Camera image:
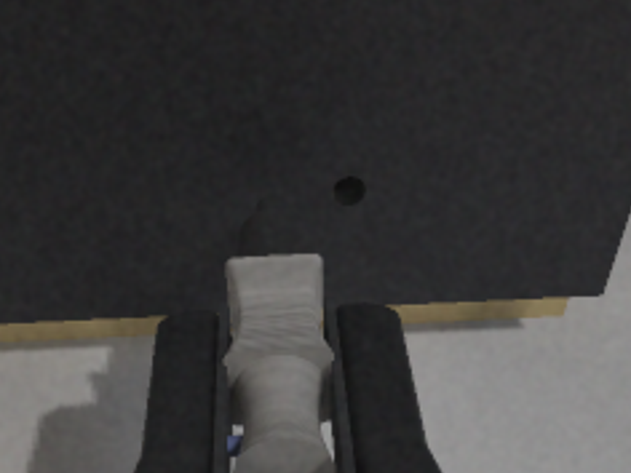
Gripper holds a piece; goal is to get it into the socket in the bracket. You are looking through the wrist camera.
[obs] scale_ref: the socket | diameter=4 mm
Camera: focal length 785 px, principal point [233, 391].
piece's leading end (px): [270, 208]
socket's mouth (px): [349, 191]
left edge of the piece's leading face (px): [255, 210]
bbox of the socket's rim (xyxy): [332, 176, 365, 205]
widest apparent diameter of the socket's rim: 34 px
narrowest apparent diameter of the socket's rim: 28 px
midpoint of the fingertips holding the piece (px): [277, 326]
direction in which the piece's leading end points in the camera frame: [0.01, -0.71, 0.71]
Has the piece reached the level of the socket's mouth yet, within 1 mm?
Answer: no
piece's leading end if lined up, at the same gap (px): [352, 210]
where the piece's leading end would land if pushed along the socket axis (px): [269, 189]
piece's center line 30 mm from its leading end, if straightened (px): [277, 390]
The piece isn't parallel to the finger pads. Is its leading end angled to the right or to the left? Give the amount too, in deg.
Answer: 0 deg
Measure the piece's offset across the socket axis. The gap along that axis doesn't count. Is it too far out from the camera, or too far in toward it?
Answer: Too far in toward the camera, 2 mm.
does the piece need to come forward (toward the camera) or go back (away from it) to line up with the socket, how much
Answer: back, 2 mm
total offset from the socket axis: 10 mm
